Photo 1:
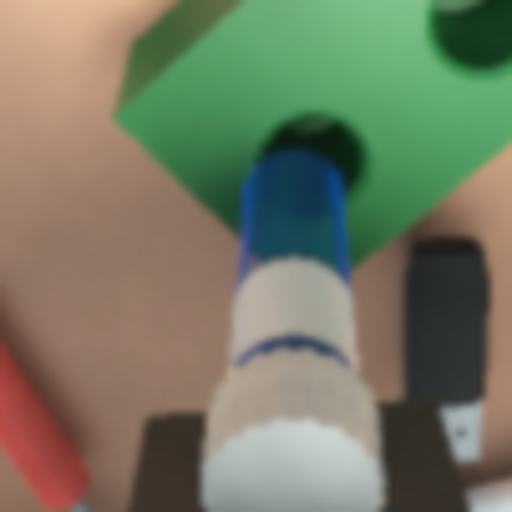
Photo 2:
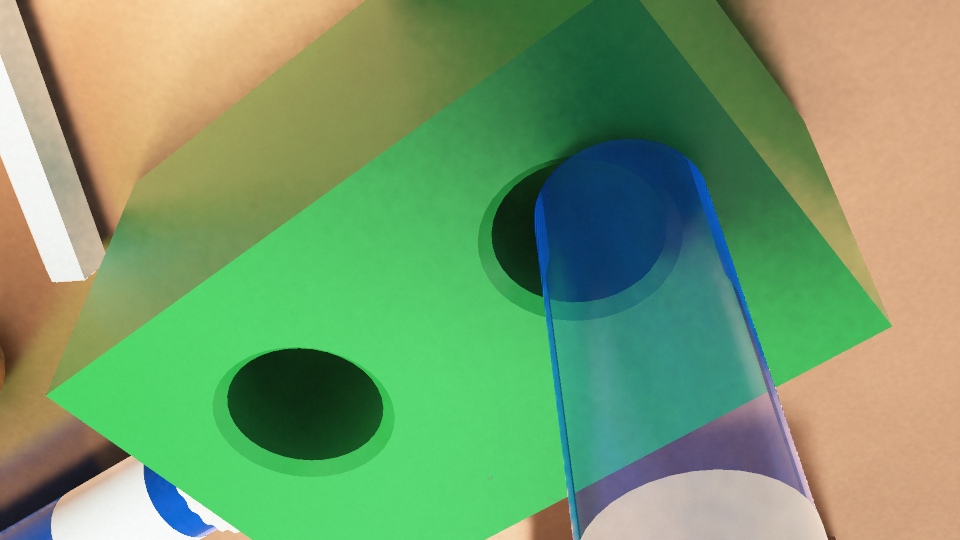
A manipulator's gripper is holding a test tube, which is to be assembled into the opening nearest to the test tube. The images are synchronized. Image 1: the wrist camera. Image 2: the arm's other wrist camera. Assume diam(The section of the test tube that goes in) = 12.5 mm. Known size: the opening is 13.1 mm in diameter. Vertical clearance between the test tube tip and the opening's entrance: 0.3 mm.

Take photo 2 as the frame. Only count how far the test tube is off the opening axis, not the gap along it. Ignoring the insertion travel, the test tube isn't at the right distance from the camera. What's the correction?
Move it farther from the camera.

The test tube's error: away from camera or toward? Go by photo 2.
Toward the camera.
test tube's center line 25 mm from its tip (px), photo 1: (293, 284)
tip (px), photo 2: (620, 206)
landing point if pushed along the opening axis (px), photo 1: (293, 191)
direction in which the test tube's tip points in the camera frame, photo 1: [0.05, -0.44, 0.90]

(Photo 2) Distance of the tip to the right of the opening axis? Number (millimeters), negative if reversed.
+3.2
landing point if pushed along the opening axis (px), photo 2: (619, 203)
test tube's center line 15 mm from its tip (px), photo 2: (651, 344)

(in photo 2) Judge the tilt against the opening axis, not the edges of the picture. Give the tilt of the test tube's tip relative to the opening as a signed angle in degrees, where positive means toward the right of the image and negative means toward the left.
-2°

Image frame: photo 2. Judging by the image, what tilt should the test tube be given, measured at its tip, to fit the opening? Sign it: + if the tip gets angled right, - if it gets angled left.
2°

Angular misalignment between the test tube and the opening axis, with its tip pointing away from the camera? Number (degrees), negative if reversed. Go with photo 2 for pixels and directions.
0
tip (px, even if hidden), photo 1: (293, 192)
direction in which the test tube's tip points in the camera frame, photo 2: [-0.03, -0.62, 0.79]
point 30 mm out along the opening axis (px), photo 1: (326, 275)
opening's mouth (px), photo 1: (313, 165)
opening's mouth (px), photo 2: (579, 242)
